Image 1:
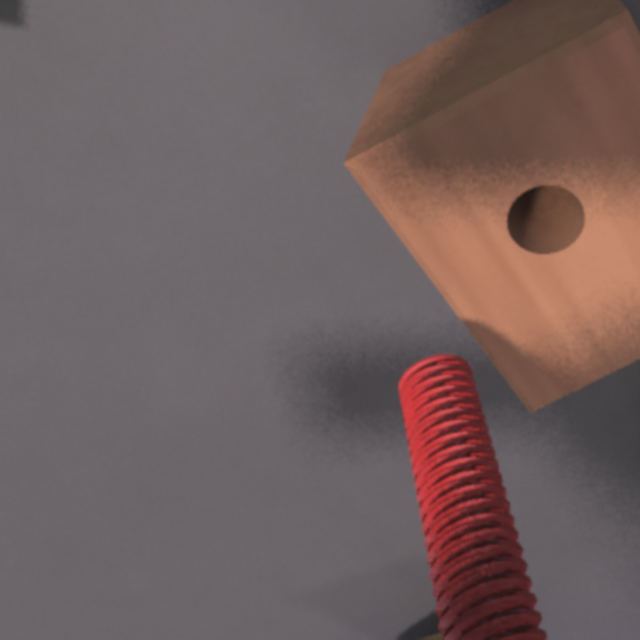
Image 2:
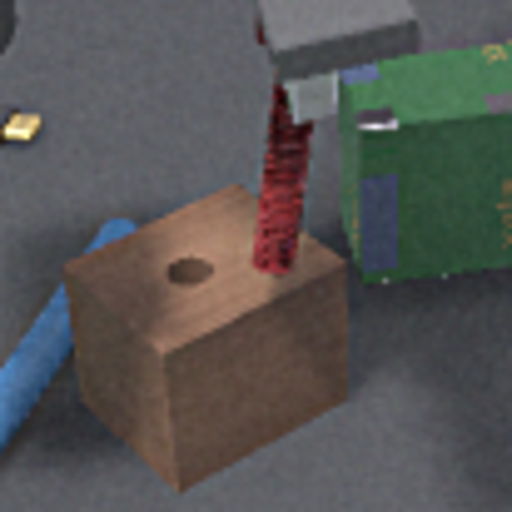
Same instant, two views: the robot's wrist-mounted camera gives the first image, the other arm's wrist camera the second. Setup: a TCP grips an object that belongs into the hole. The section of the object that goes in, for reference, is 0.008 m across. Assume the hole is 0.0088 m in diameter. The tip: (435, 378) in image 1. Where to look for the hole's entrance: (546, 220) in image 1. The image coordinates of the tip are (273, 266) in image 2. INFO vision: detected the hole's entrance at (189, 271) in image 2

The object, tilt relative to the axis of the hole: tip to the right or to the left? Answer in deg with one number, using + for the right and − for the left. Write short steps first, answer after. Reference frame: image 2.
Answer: Tip at (273, 266)
20 mm back along its center line: (286, 158)
If it were straight, that would be at (267, 171)
The difference has a component of 20.9 px to the right
At about 5.93 px/mm, that's 20.9 / 5.93 = 3.5 mm
Its tail end leans asin(3.5 / 20) = 10° that way, so its tip points to the left
Final answer: -10

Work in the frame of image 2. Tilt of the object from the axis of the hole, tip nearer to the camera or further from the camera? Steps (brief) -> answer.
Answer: If it were straight, the object would be seen about 53° from end-on
It's seen about 68° from end-on
Its tail end leans 68 - 53 = 15° further from the camera, so its tip points nearer to the camera
Final answer: nearer

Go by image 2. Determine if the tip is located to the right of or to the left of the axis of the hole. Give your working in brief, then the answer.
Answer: Tip at (273, 266), hole at (189, 271)
Gap along the axis ≈ 8.0 mm
Pushed straight in, it lands at (275, 302)
Its miss has a component of 83.2 px to the right
Scale that way ≈ 5.55 px/mm
Offset = 83.2 / 5.55 = 15.0 mm
Final answer: right

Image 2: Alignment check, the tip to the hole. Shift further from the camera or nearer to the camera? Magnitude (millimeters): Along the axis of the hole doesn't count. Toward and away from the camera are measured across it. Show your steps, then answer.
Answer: Image 2: tip at (273, 266), hole at (189, 271)
Image 1: tip at (435, 378), hole at (546, 220)
Let g be the gap along the axis, d the offset away from image 2's camera, and s the offset to the right in image 2
s ≈ 15.0 mm
In image 2 it looks -0.6 mm out along the axis: 0.8 g + 0.6 d - 0.02 s = -0.6
In image 1 it looks -14.4 mm across the axis (right is positive): 0.97 d - 0.24 s = -14.4
Solving: g = 8.0 mm, d = -11.1 mm
Final answer: 11.1 mm further
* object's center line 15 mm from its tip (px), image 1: (465, 513)
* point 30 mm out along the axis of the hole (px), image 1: (582, 426)
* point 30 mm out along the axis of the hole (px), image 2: (175, 132)
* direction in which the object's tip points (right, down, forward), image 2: [-0.11, 0.90, 0.43]
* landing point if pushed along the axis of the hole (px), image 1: (439, 330)
